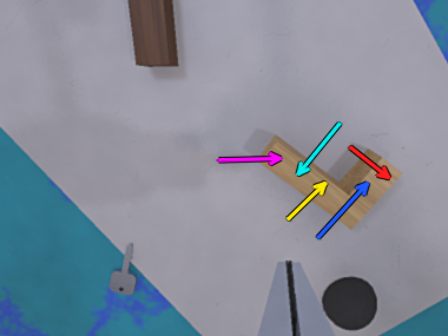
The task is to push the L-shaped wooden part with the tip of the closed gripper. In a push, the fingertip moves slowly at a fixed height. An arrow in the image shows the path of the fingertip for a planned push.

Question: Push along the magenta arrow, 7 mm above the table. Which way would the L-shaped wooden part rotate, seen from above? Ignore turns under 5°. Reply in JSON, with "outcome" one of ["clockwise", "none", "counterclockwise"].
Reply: {"outcome": "clockwise"}
